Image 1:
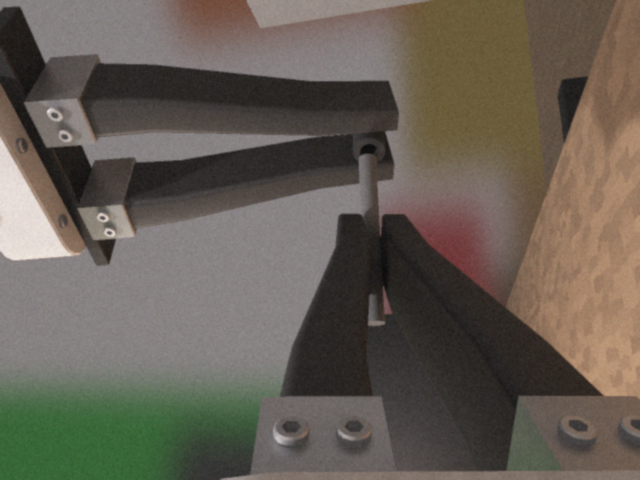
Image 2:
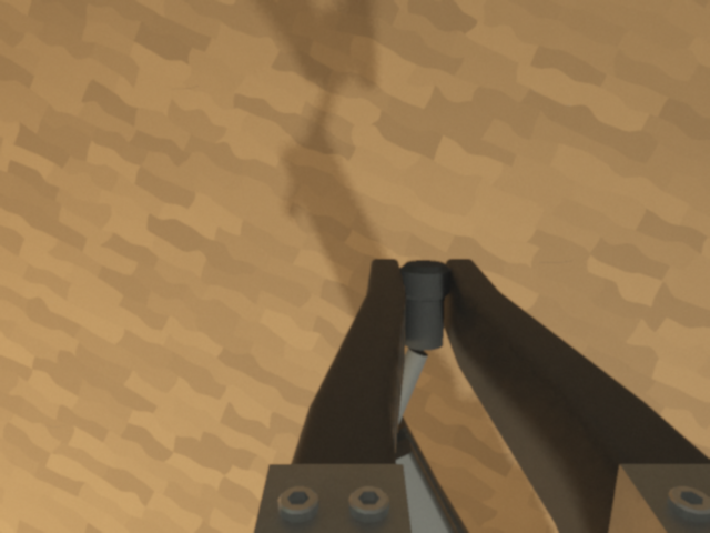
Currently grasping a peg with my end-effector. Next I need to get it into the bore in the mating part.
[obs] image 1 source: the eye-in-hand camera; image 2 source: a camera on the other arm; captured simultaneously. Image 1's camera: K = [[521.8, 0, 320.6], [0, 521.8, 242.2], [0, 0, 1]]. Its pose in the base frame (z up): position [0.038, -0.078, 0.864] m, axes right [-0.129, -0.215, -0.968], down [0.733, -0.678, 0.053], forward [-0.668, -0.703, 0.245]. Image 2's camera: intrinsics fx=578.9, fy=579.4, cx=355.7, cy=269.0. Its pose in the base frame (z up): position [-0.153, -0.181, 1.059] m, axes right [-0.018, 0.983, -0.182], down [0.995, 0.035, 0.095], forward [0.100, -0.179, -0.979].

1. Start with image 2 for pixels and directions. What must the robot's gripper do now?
Swing the peg's back end 21 deg to the right, pivoting on its leading end. Move the peg 1.4 mm to the right and 0.8 mm away from the viewer. Then push it straight in.
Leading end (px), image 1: (367, 158)
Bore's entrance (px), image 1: (369, 151)
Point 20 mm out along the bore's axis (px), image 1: (370, 187)
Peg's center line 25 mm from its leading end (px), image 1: (370, 221)
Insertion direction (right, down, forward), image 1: [0.03, -0.72, 0.69]
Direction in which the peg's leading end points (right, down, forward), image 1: [-0.01, -0.92, 0.39]
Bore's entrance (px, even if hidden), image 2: (423, 343)
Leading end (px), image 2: (418, 351)
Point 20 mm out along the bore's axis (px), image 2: (421, 407)
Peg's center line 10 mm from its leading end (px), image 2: (405, 381)
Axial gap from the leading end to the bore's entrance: 2.0 mm
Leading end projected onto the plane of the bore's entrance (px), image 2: (418, 344)
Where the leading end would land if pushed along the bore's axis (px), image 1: (367, 155)
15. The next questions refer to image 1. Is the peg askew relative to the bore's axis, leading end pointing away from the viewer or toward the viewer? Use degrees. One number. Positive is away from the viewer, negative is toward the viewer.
-21
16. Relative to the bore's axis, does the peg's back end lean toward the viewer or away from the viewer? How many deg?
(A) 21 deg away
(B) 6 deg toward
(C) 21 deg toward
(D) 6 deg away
A
